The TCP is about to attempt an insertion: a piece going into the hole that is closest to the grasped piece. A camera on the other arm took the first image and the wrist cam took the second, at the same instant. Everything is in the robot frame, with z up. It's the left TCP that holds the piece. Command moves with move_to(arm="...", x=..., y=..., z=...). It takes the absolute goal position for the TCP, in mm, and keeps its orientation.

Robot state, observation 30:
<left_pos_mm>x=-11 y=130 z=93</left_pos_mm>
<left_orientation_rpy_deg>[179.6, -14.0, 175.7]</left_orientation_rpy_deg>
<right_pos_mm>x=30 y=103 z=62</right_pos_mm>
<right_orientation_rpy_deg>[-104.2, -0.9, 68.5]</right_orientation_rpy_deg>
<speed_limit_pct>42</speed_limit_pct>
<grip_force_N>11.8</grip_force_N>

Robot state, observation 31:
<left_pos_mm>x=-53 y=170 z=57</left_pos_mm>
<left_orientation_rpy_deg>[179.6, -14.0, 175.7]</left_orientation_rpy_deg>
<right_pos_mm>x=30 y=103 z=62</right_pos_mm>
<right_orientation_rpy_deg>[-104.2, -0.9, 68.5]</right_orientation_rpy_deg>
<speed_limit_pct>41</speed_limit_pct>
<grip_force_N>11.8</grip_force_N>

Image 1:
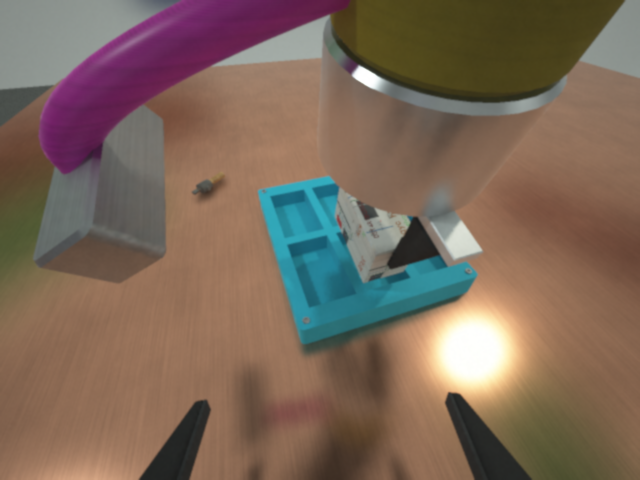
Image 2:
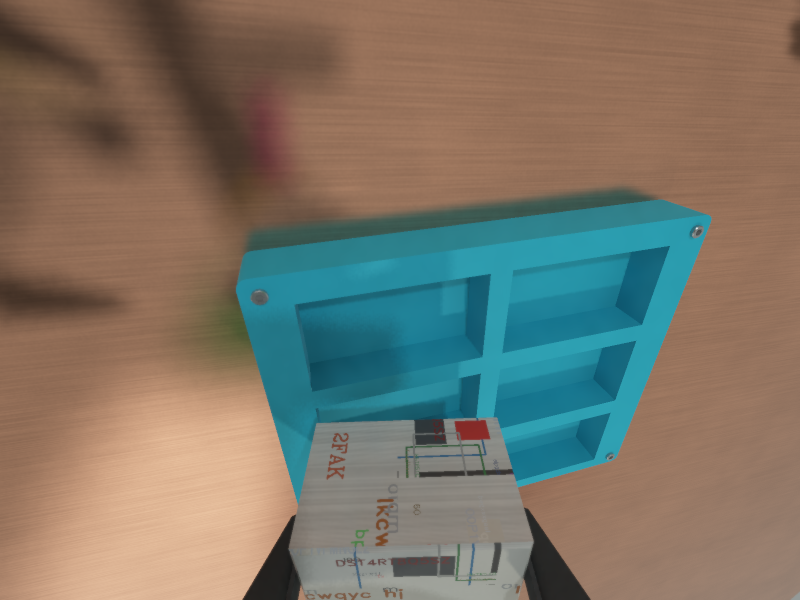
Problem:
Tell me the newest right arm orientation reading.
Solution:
[-104.2, -0.9, 68.5]
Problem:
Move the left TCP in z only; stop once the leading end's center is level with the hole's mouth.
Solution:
move_to(arm="left", x=-53, y=170, z=41)
